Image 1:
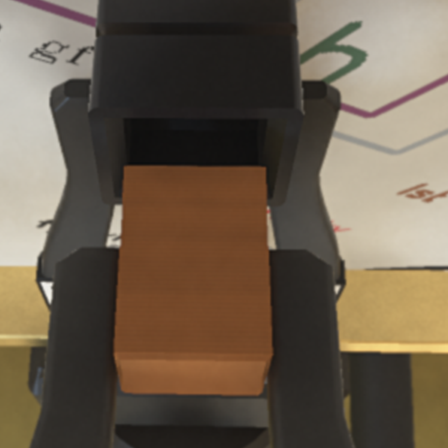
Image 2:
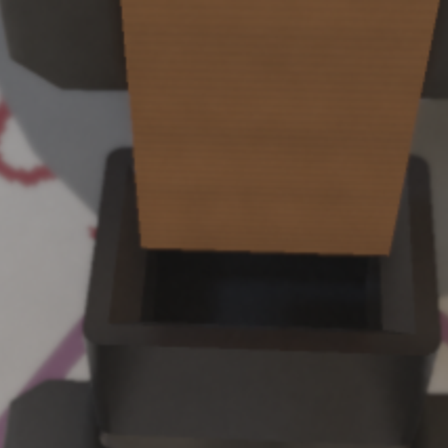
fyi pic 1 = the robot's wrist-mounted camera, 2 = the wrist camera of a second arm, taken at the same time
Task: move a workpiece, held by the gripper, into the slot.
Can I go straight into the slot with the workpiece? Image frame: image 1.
Yes. It's lined up and straight, so push it straight in.
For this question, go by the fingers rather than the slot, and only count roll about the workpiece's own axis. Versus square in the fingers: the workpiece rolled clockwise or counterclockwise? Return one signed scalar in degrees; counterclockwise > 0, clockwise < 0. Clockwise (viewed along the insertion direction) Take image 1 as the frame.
0
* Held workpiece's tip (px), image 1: (193, 191)
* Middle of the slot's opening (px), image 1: (194, 161)
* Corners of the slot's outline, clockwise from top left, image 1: (121, 129), (268, 130), (259, 190), (128, 189)
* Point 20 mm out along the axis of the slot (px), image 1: (192, 321)
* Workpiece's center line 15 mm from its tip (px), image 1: (192, 312)
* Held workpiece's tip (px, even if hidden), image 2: (266, 197)
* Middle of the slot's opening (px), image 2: (263, 243)
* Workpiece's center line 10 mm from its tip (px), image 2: (273, 58)
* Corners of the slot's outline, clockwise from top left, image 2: (151, 181), (381, 187), (386, 311), (138, 303)
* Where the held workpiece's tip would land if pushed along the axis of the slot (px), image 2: (263, 243)
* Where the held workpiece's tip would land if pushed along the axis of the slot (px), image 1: (194, 161)
